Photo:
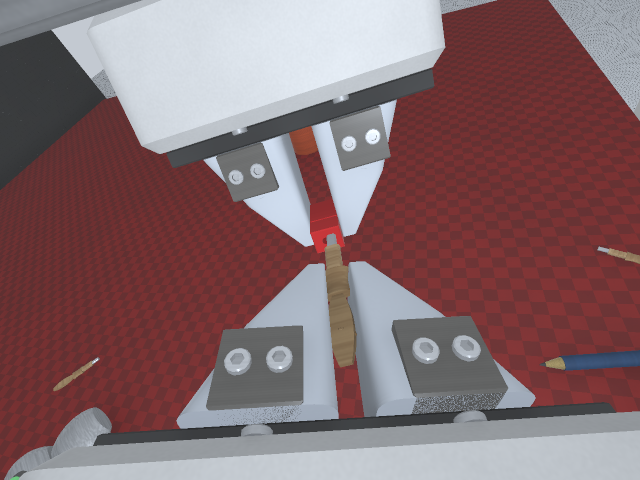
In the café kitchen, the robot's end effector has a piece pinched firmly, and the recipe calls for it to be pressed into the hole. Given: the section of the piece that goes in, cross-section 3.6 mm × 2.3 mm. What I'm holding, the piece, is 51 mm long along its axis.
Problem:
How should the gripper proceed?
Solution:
Tilt the piece's rear end 6.7° closer to the camera, pivoting on its tip. Roll it 4.2° clockwise, as seen from its rear end. Move the piece 1.4 mm left and 1.7 mm farther from the camera. Then push it straight in.

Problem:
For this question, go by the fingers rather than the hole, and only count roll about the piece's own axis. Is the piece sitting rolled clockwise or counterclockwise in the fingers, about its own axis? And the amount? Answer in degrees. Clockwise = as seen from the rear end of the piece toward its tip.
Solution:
Hard to tell from this view: probably between 13.0° counterclockwise and 42.0° counterclockwise. I'd look again from closer, or from another side.

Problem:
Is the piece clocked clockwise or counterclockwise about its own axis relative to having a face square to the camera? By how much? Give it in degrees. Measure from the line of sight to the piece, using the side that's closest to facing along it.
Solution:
Unclear from this view: somewhere between 5.0° clockwise and 25.0° counterclockwise. I'd look again from closer, or from another side.

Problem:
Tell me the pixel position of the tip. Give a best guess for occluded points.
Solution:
[331, 236]

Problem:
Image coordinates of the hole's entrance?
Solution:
[327, 240]

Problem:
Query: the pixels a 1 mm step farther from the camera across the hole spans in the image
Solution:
2.3

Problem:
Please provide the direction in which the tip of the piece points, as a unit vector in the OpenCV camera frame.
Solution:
[-0.05, -0.63, 0.77]

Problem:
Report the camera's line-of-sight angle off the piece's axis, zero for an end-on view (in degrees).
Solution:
38.9

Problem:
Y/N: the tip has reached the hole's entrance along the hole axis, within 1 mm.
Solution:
Yes

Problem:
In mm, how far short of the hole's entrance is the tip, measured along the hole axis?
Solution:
0.3 mm

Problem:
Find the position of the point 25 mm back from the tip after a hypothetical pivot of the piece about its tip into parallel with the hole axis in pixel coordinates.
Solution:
[335, 280]

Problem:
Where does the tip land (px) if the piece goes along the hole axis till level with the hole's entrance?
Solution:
[331, 236]
